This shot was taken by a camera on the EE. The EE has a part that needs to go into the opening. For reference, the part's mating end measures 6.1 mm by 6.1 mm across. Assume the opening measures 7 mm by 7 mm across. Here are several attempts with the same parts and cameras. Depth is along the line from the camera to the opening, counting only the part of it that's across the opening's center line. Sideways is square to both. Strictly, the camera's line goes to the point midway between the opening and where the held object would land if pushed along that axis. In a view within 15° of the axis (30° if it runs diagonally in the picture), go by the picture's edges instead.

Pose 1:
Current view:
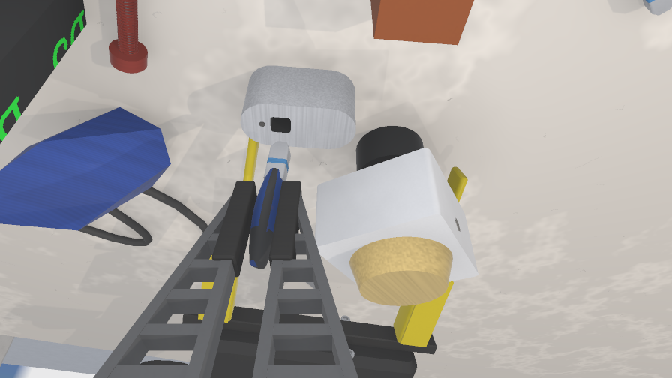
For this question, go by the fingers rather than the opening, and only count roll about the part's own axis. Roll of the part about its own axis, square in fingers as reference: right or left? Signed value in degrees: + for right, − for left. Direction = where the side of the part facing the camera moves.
0
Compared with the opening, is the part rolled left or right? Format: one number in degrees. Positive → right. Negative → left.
-5

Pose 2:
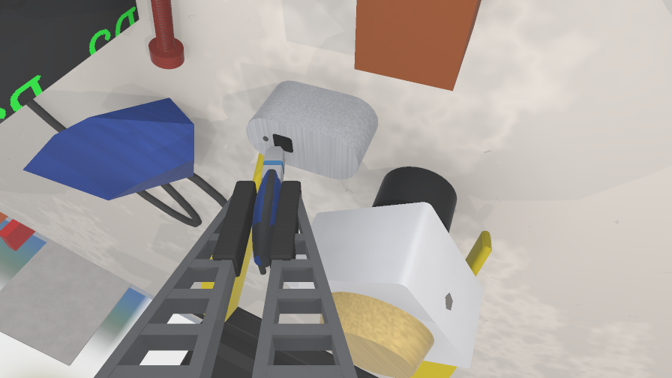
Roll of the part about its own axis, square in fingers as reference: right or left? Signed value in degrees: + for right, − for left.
0
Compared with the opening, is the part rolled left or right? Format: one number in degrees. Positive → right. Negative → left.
0

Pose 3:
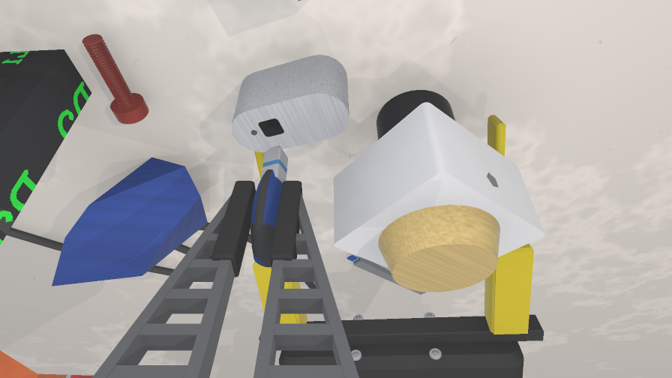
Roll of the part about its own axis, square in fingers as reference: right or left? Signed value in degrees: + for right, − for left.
-21
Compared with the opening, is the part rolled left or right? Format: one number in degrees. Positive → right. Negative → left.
-3

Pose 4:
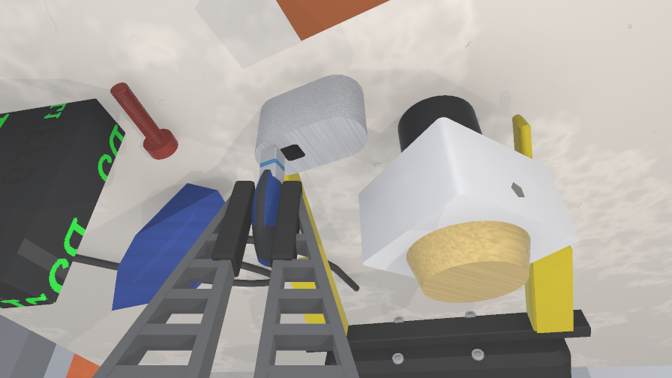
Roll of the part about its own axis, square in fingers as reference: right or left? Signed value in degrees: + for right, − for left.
-25
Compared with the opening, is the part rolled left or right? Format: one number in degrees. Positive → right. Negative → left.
0

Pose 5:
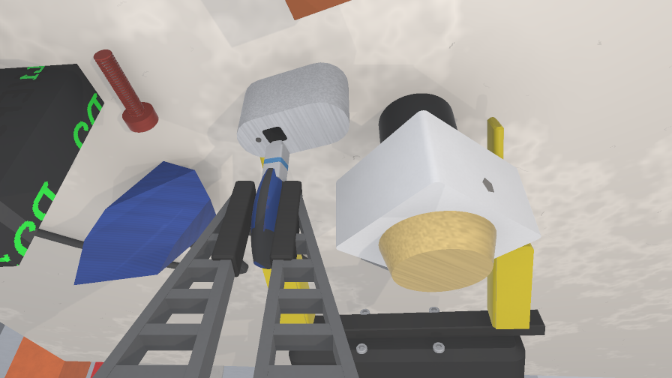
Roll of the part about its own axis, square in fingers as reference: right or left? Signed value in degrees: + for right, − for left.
-19
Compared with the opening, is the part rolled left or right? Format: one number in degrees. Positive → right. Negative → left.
1

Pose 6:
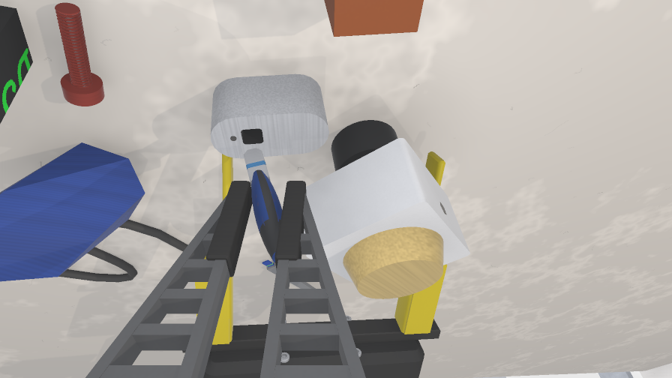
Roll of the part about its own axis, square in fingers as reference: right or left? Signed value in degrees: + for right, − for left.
0
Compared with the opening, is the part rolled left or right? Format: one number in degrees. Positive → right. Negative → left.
-2

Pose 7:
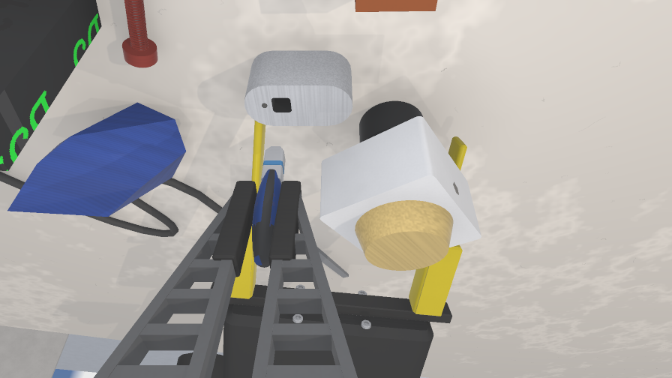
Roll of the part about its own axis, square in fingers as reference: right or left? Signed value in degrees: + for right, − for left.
0
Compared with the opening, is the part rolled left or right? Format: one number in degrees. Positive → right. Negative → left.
0

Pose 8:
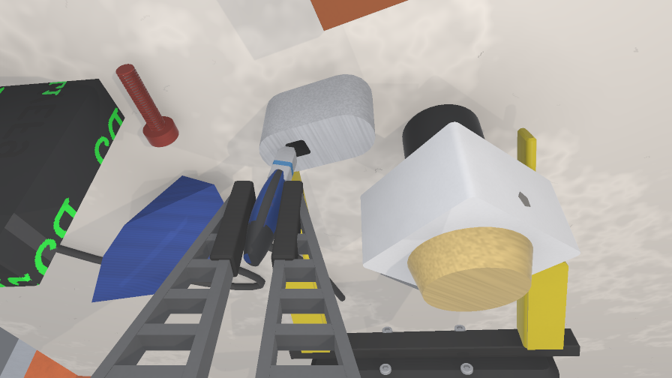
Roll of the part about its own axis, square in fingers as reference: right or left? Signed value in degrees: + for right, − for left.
0
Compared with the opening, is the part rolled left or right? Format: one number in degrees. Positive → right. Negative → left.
21
